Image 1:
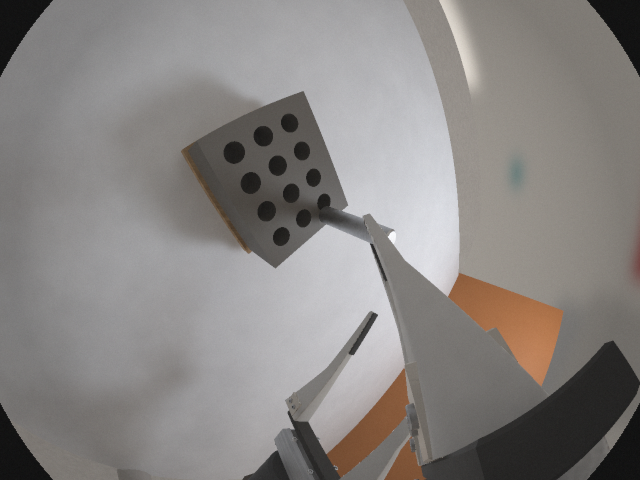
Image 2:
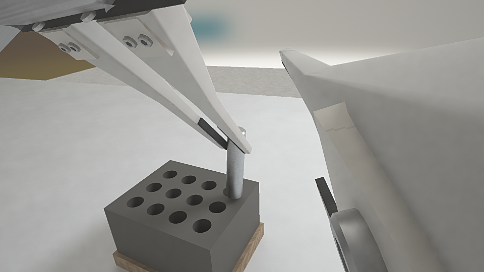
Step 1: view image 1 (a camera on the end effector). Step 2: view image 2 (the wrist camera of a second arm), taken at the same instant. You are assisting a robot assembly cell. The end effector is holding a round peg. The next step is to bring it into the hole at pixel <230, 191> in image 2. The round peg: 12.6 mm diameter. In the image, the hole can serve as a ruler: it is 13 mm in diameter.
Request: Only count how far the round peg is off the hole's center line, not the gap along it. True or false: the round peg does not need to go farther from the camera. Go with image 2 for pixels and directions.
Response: False
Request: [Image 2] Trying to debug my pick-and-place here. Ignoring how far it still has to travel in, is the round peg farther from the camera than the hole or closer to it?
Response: Closer
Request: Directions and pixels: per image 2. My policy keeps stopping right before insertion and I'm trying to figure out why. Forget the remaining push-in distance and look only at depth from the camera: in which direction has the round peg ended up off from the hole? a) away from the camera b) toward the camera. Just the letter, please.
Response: b
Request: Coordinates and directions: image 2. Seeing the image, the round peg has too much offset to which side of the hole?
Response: The right
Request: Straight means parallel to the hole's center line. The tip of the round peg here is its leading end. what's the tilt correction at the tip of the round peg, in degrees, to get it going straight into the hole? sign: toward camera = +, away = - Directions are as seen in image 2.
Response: +4°
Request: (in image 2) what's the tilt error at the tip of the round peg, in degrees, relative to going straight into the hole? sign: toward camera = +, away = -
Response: -4°
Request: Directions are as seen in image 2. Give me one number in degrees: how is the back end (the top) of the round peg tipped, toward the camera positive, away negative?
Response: +4°
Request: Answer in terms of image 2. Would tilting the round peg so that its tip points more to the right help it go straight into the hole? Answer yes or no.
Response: yes
